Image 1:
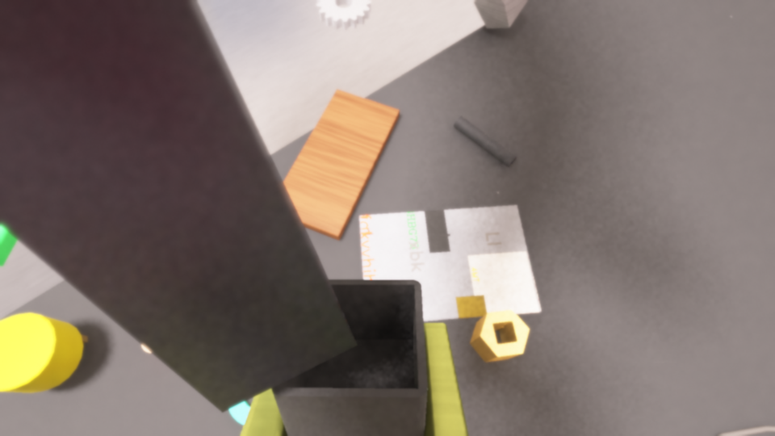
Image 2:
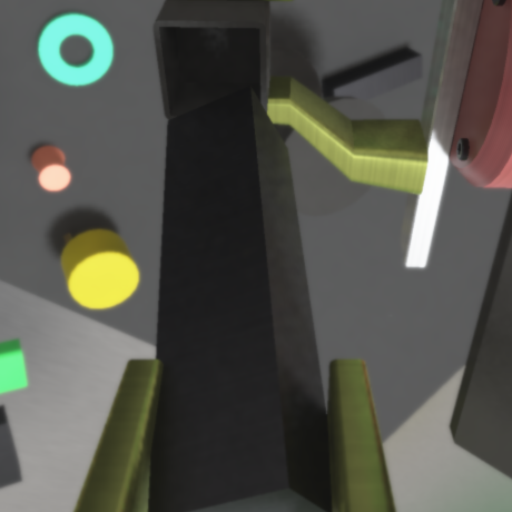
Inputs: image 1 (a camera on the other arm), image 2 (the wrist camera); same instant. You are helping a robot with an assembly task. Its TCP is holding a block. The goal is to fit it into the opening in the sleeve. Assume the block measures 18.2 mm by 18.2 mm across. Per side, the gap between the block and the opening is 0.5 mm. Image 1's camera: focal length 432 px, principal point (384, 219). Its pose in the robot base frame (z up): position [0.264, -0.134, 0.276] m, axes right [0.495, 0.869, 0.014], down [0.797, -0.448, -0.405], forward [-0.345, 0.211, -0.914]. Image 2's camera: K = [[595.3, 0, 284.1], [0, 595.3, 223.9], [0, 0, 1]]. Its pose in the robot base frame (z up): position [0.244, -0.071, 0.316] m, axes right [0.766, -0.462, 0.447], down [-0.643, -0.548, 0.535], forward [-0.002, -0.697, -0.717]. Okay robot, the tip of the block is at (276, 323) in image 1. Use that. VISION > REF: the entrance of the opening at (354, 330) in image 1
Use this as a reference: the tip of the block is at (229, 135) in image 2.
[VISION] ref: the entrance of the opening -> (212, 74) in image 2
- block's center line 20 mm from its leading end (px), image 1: (208, 226)
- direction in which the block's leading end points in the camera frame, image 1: [0.20, 0.69, 0.69]
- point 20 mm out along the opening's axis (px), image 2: (200, 124)
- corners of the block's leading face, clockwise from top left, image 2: (167, 120), (250, 85), (288, 148), (212, 178)
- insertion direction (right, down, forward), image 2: [0.01, -0.64, 0.77]
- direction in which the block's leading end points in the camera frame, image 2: [-0.10, -0.76, 0.65]
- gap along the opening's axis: 6.3 mm
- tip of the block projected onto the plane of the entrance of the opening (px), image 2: (232, 119)
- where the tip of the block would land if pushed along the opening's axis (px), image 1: (283, 349)
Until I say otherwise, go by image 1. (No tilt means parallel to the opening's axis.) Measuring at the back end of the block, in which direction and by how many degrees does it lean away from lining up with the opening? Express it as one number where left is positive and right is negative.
+11°
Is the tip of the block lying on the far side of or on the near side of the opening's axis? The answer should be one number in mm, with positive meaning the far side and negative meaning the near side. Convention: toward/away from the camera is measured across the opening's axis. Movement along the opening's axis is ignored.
-0.2
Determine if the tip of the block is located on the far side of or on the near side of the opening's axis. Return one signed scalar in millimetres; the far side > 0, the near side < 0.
-0.2
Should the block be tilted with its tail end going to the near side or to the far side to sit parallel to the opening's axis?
far side
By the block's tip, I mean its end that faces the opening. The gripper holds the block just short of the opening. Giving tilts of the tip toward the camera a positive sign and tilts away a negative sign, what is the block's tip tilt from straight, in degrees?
-3°
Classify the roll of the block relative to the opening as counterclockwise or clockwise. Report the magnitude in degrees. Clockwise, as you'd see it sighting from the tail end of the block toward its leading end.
24 degrees counterclockwise
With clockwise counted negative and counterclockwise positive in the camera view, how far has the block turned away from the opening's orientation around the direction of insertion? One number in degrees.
+24°
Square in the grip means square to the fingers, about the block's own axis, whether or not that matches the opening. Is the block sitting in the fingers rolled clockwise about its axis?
no
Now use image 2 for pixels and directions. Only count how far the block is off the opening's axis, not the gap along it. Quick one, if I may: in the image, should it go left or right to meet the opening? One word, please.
left
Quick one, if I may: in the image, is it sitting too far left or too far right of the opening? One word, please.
right
